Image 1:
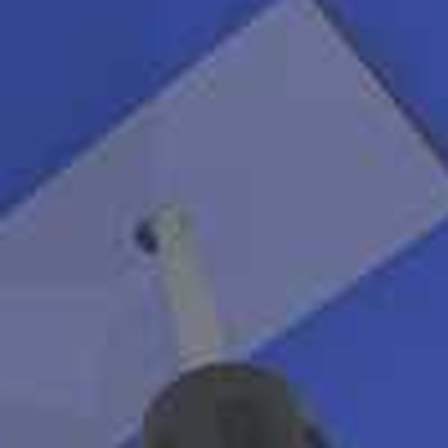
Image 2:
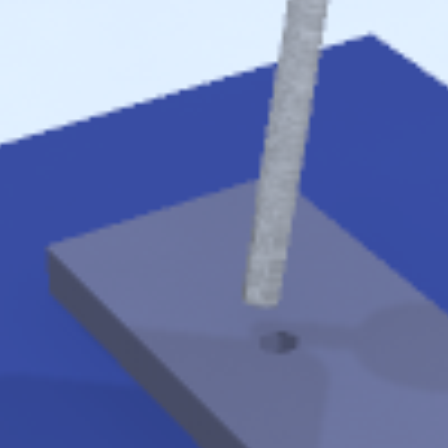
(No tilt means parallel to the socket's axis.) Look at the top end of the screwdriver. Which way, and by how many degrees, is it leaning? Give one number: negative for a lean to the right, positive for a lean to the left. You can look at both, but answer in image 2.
-12°
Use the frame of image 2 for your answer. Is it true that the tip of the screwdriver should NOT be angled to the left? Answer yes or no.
yes
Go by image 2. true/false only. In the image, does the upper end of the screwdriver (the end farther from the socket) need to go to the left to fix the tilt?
true
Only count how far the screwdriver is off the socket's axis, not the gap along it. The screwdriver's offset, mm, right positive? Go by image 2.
-1.8 mm
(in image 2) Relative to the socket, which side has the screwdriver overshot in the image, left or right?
Left
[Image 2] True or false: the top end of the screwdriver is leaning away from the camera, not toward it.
True
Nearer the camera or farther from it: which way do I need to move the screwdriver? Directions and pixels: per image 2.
Nearer the camera.
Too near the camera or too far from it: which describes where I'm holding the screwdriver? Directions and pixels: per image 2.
Too far from it.
